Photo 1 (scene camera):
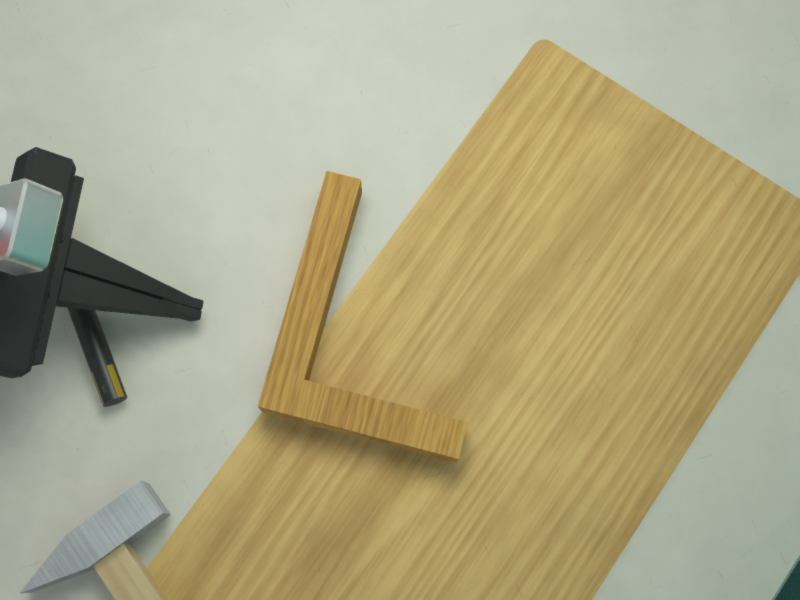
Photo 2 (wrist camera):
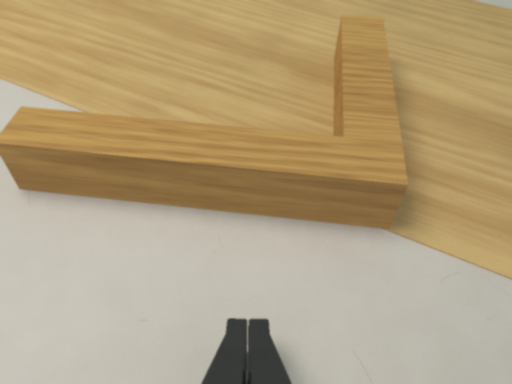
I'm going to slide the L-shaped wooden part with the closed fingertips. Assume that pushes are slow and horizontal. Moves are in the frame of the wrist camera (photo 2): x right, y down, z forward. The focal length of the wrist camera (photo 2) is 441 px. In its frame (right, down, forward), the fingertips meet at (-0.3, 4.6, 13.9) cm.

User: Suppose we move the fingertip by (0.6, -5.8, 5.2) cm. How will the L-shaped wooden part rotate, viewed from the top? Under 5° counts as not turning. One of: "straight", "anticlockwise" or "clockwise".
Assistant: straight

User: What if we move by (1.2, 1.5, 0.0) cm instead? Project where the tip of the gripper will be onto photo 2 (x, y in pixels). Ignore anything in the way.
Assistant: (285, 383)

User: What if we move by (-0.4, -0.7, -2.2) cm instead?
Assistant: (230, 339)

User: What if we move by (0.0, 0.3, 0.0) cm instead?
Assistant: (247, 348)

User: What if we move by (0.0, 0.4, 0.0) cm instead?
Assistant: (247, 351)
